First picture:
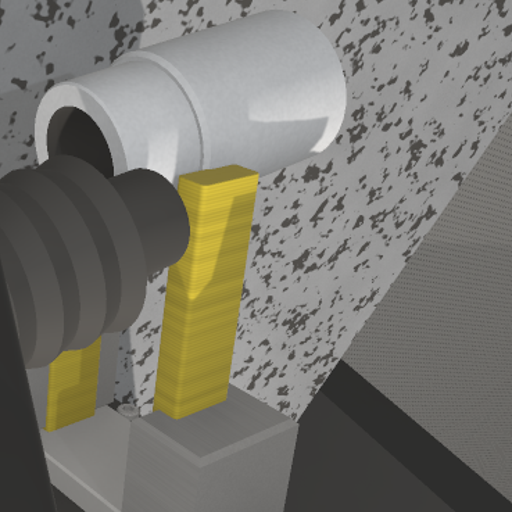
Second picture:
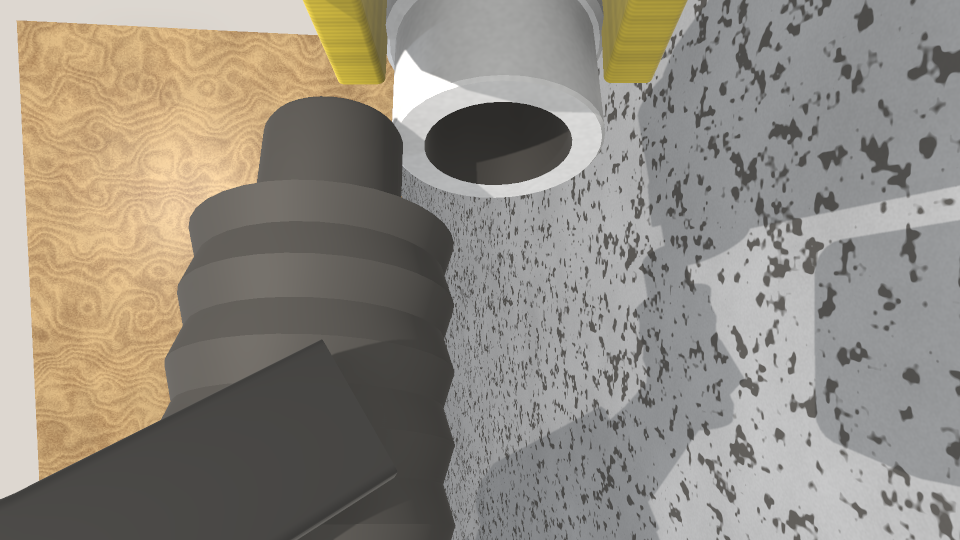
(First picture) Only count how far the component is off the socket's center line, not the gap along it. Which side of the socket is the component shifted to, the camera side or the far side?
The camera side, 14 mm.

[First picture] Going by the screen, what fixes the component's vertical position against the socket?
Bring it higher

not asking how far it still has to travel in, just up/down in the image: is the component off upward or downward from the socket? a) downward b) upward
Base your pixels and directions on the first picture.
a
